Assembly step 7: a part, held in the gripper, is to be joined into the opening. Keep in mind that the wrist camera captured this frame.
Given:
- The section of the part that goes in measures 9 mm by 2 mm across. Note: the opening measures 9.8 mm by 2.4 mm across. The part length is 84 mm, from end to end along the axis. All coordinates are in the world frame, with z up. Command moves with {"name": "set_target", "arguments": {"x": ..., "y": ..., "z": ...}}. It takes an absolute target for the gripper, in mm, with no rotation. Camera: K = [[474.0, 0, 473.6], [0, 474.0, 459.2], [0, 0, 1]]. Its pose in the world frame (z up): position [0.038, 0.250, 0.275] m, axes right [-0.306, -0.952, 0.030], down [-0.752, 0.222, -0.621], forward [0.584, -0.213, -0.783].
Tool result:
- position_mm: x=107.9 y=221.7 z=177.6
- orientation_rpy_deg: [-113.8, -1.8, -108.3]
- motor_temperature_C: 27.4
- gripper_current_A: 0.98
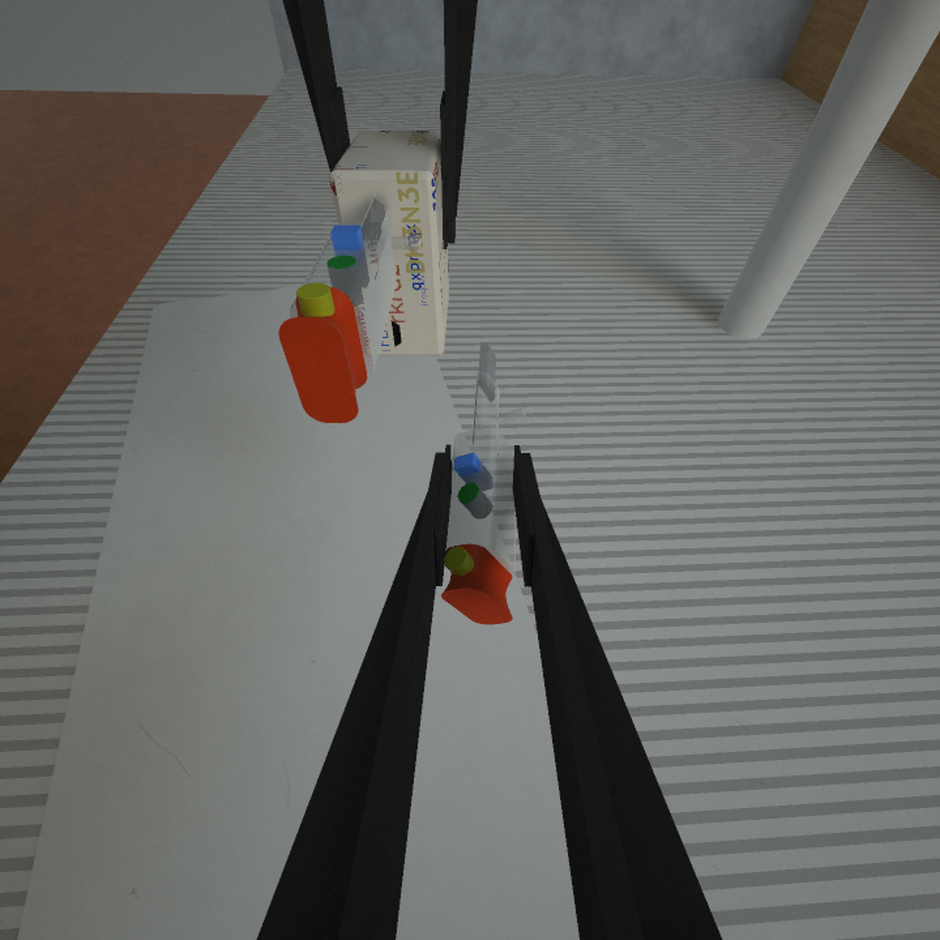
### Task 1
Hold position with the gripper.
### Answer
{"name": "set_target", "arguments": {"x": 107.9, "y": 221.7, "z": 177.6}}
